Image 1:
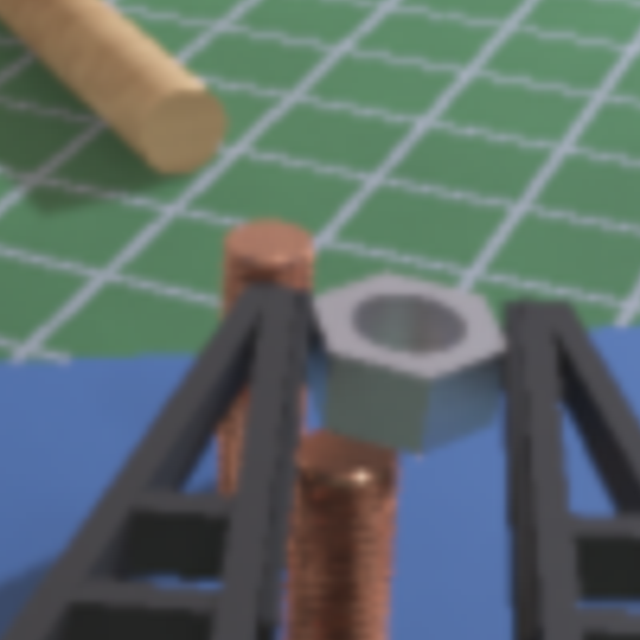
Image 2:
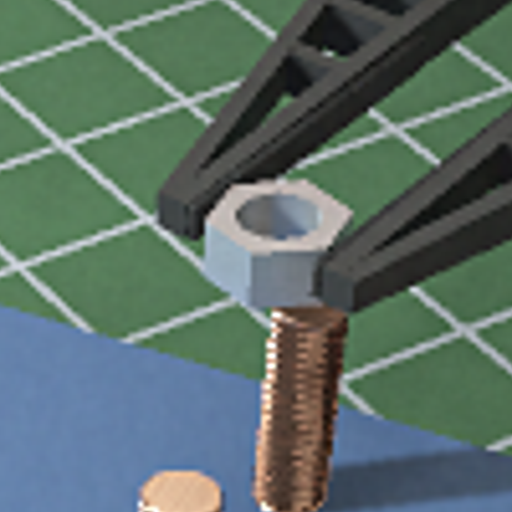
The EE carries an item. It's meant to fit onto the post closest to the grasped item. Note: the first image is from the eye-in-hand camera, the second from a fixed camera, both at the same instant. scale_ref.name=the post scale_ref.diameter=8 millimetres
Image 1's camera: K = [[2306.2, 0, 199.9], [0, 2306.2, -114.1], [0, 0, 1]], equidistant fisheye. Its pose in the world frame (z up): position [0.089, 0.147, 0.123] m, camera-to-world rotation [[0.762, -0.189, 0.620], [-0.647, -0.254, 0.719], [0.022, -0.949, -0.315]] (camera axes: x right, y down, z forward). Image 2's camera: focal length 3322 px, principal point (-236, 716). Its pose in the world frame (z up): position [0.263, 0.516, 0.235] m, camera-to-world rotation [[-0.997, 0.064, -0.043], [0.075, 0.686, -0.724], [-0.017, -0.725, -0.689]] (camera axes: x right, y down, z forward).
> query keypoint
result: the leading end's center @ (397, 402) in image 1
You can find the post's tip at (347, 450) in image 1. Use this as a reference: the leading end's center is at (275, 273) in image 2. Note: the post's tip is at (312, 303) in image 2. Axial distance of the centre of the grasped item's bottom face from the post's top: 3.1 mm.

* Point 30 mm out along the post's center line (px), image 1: (368, 72)
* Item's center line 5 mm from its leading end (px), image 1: (406, 344)
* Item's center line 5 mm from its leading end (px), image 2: (278, 231)
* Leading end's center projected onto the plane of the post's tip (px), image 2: (272, 298)
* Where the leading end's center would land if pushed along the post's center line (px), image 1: (395, 438)
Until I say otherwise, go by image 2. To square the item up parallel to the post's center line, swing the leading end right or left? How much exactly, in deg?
2 degrees left
